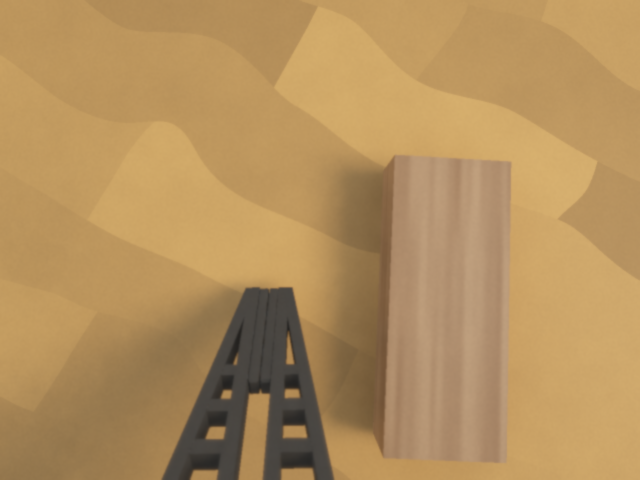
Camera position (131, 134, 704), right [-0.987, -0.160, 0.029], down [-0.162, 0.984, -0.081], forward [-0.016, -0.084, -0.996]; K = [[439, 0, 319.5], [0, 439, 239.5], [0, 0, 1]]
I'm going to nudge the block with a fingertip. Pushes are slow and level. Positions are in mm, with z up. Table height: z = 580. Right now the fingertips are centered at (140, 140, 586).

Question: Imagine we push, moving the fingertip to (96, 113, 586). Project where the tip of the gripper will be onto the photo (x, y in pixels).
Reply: (446, 220)

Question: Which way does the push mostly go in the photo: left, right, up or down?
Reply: right

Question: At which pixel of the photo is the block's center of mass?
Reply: (439, 303)

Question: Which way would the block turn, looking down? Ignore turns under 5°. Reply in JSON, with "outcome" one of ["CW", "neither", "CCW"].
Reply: {"outcome": "CW"}

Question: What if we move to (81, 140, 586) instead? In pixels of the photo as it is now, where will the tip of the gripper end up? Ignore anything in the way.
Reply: (485, 328)
